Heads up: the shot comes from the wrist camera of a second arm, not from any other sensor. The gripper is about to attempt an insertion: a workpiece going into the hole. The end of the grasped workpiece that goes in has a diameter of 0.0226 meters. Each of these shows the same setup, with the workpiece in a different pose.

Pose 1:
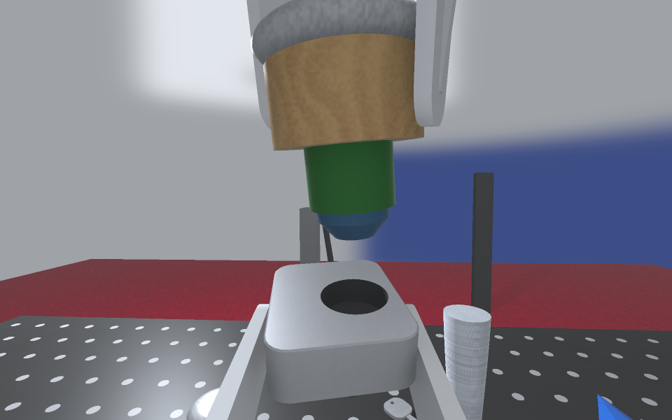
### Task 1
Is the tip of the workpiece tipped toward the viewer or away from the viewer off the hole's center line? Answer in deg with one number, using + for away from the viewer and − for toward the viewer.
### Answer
-2
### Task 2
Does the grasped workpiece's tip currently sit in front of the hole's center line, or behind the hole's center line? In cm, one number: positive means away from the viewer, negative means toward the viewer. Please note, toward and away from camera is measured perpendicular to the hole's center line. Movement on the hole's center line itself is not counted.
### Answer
0.00
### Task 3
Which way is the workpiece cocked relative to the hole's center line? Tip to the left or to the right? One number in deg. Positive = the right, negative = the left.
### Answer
4
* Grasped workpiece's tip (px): (354, 234)

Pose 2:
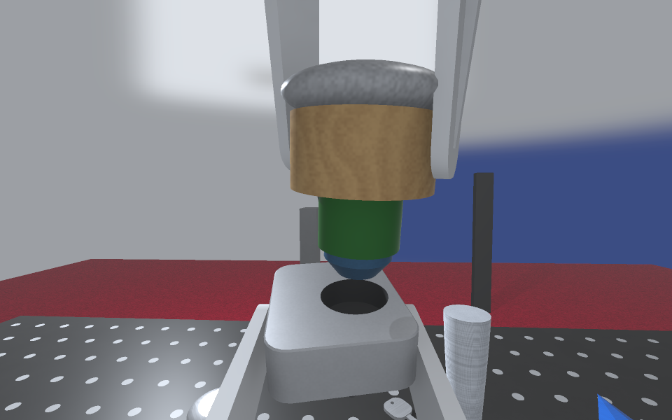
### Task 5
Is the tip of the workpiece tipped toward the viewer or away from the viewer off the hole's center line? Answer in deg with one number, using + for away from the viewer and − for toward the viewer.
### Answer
-1
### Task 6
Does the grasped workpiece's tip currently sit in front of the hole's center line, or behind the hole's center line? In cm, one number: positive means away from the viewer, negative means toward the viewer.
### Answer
0.18
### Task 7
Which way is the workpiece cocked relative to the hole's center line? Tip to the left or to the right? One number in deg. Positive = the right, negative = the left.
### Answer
-2
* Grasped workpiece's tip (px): (356, 271)

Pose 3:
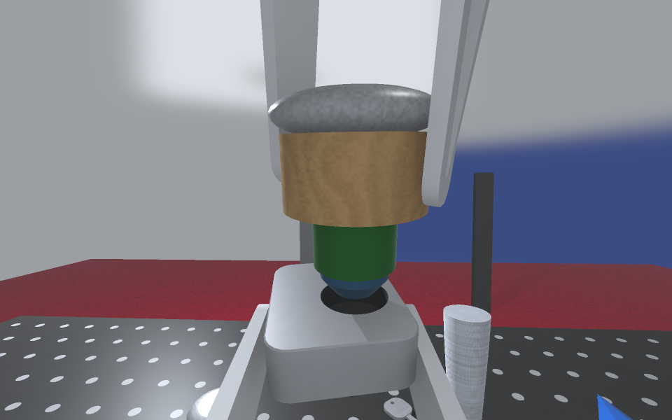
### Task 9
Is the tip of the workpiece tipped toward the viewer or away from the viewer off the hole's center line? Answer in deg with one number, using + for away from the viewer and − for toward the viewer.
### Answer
0
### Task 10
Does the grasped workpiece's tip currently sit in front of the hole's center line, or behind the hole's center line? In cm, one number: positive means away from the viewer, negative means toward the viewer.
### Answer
0.00
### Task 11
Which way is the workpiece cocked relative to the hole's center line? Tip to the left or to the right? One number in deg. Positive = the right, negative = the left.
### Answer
0
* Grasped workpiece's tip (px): (354, 288)

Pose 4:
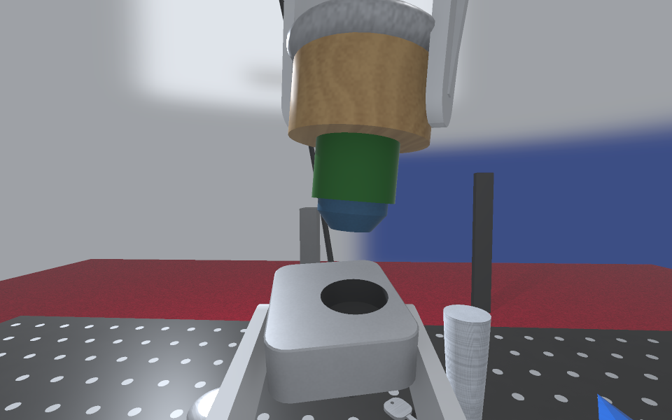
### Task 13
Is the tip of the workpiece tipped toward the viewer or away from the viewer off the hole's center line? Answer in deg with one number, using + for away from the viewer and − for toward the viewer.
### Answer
-11
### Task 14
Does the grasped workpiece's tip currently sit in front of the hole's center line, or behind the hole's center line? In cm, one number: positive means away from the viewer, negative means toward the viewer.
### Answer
0.15
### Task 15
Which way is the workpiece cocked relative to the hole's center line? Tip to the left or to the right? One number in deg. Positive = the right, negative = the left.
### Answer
-5
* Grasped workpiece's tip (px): (350, 229)

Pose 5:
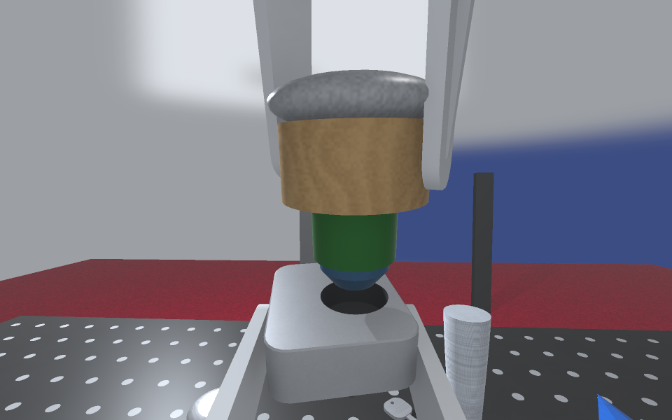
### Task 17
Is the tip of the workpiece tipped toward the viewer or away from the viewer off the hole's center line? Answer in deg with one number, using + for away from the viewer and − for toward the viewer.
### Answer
0
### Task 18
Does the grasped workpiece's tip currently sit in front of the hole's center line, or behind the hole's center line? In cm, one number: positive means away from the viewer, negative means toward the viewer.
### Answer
0.00
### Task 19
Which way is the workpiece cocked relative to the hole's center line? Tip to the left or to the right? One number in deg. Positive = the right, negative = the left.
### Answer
0
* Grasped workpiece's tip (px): (354, 280)

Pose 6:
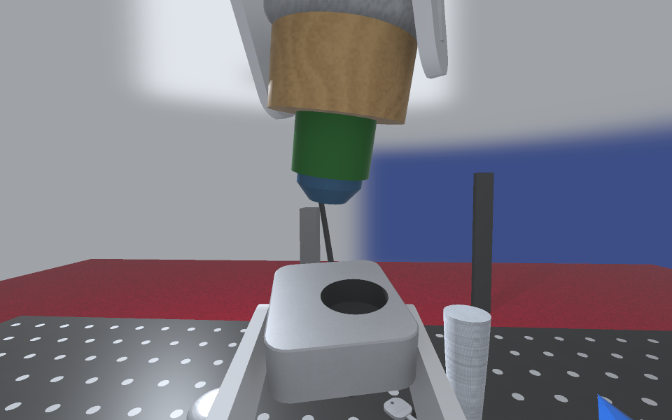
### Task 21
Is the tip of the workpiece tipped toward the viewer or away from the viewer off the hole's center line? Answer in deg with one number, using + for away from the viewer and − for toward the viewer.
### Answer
1
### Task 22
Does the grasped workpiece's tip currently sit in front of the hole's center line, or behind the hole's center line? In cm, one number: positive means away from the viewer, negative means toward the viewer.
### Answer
1.17
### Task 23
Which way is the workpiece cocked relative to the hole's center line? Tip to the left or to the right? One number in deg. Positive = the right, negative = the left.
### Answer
-7
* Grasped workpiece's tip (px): (327, 199)
